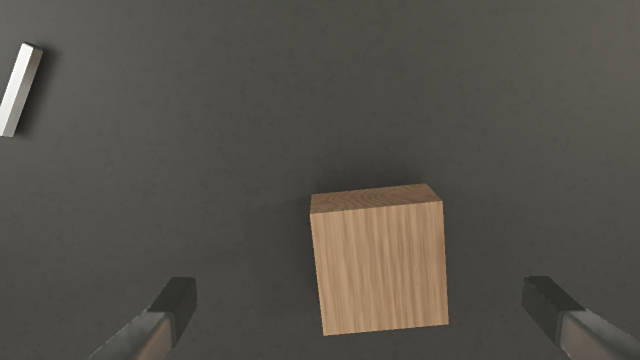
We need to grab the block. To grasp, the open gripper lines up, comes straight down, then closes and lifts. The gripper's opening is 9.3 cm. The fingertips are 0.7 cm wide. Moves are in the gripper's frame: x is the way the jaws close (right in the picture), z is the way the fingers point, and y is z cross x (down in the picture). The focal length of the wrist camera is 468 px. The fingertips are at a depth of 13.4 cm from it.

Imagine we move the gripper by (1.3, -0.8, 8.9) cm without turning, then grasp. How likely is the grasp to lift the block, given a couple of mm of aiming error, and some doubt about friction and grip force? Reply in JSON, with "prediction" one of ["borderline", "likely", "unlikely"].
{"prediction": "borderline"}

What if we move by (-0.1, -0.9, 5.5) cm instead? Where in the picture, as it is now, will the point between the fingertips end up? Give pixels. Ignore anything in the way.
(345, 209)

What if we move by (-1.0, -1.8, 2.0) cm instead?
(324, 211)
